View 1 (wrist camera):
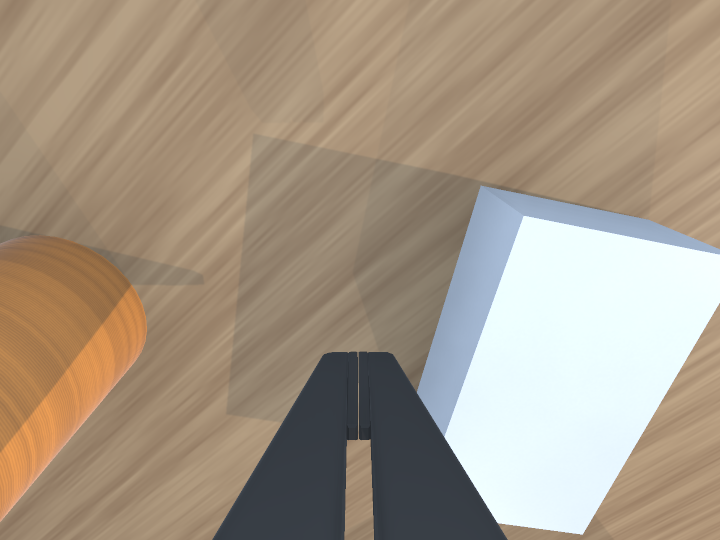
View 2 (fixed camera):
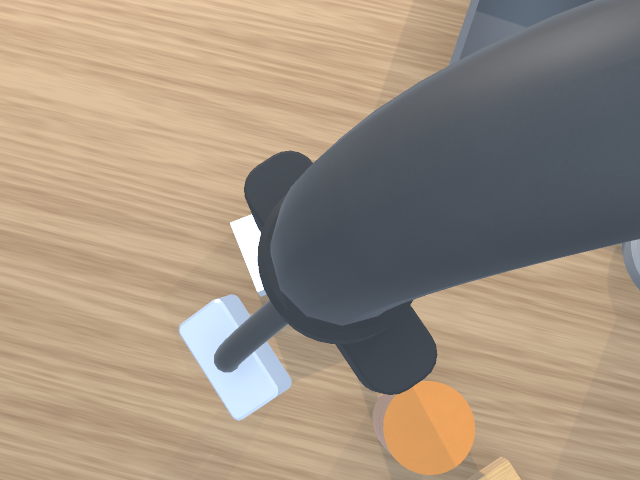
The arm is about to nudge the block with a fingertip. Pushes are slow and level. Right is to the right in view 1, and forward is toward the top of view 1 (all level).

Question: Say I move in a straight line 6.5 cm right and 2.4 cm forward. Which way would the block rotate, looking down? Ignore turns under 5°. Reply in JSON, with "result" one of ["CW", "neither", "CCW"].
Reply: {"result": "CW"}

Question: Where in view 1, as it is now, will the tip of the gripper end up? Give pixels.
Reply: (640, 267)

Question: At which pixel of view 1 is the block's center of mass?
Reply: (533, 365)

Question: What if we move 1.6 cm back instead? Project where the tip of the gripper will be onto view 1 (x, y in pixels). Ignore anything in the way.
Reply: (358, 406)
